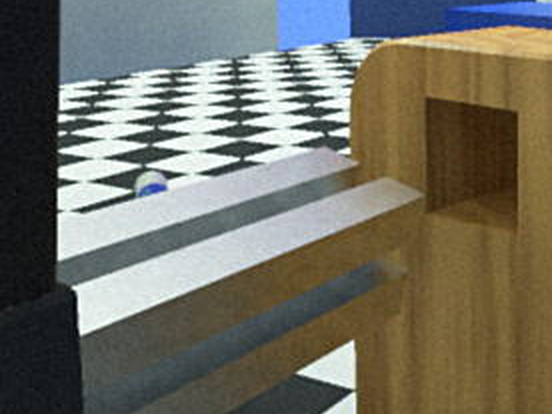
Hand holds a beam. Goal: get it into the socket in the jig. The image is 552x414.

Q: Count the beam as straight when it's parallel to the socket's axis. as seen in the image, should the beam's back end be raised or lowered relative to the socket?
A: it should be raised.
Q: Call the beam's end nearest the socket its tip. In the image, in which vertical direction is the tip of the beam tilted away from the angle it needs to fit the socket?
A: Up
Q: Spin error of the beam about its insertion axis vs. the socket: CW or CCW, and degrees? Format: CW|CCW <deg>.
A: CW 15
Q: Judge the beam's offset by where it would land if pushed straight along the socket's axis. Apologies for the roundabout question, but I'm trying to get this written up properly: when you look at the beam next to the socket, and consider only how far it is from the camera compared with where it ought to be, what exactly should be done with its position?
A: Move it closer to the camera
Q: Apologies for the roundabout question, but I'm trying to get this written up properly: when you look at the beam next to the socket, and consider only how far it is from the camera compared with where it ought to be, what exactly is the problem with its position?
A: It's too far from the camera
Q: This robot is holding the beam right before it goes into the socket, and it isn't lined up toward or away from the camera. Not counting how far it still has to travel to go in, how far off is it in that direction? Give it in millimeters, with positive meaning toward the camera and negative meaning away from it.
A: -7 mm
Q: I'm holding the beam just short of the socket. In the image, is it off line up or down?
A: down
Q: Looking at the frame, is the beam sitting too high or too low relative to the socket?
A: Too low
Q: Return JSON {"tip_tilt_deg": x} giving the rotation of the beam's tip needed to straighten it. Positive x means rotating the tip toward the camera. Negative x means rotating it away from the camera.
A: {"tip_tilt_deg": 9}
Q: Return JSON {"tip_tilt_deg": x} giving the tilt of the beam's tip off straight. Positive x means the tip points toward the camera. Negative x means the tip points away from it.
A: {"tip_tilt_deg": -9}
